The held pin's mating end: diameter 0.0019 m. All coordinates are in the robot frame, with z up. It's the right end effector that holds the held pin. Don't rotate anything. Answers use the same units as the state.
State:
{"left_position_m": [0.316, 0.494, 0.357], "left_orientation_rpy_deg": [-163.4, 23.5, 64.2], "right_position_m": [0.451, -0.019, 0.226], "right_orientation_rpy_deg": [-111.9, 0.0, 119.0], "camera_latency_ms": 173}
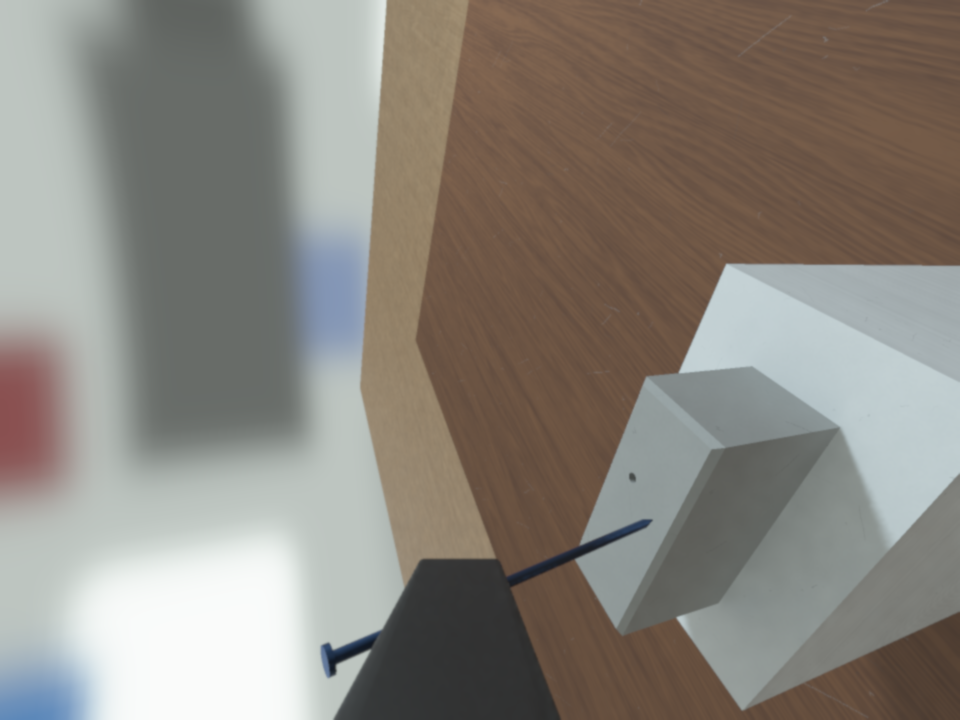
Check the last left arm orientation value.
[-163.4, 23.5, 64.2]

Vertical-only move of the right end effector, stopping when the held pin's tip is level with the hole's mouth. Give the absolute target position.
[0.451, -0.019, 0.214]
